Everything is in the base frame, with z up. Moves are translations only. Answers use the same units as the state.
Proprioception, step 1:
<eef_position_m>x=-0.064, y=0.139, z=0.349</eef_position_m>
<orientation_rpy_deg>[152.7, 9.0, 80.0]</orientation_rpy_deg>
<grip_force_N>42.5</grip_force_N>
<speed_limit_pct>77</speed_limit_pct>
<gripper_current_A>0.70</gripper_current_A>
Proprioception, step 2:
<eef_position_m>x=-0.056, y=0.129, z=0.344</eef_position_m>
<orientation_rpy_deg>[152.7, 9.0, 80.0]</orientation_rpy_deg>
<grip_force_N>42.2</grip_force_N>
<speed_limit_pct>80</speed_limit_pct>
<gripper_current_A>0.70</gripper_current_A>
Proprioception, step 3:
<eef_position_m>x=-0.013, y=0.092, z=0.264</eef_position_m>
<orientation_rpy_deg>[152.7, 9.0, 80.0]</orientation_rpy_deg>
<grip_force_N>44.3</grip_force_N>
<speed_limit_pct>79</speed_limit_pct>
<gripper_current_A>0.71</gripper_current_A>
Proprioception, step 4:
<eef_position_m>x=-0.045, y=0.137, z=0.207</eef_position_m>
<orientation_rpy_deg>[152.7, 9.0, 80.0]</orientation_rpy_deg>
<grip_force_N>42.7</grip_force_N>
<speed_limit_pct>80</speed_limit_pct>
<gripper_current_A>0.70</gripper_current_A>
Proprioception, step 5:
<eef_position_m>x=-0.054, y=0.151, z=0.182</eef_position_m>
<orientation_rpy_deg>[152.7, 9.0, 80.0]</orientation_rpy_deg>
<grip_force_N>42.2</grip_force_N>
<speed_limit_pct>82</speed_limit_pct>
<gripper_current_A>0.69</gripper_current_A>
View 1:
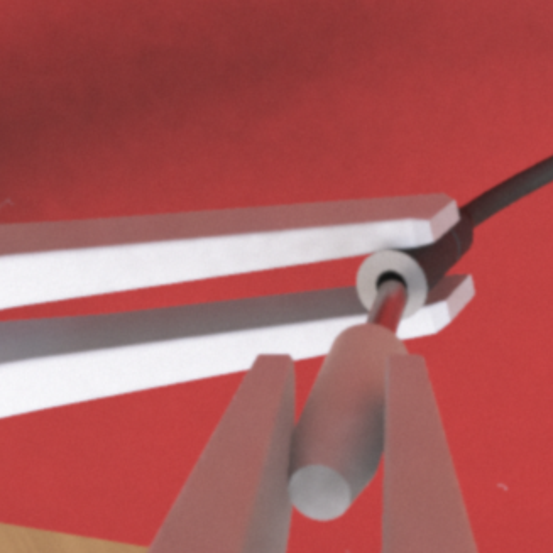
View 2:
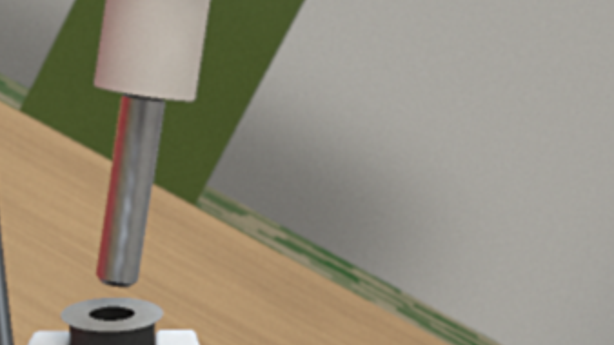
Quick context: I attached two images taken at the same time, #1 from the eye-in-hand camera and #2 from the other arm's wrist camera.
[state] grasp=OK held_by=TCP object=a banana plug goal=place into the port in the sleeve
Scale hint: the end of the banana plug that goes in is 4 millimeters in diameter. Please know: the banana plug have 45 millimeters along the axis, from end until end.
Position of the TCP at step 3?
x=-0.013, y=0.092, z=0.264
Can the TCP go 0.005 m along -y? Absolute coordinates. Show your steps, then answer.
Now at x=-0.054, y=0.151, z=0.182
Move by x=0.000, y=-0.005, z=0.000
x: -0.054 + 0.000 = -0.054
y: 0.151 - 0.005 = 0.146
z: 0.182 + 0.000 = 0.182
Answer: x=-0.054, y=0.146, z=0.182
